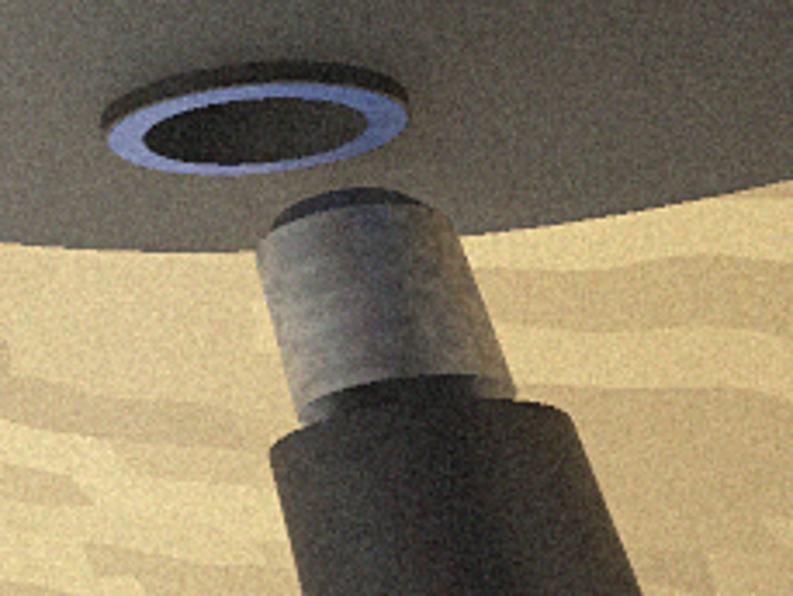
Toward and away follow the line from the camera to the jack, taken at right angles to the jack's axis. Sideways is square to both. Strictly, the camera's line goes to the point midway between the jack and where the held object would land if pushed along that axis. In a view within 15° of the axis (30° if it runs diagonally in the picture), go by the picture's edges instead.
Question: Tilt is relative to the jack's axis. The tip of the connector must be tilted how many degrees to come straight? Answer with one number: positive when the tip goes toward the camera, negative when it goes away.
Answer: +7°
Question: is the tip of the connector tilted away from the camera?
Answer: yes
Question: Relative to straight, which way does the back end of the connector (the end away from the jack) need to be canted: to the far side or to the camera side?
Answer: Far side
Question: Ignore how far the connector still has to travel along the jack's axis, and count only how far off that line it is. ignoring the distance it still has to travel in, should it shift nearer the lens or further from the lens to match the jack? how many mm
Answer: nearer the lens, 14 mm
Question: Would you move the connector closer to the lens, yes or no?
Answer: Yes
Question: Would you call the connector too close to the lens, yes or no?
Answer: No
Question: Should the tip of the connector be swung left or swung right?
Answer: It should be swung right.
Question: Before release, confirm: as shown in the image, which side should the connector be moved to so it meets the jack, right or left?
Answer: Left
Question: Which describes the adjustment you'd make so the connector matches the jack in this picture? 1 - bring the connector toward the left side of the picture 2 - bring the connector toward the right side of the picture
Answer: 1
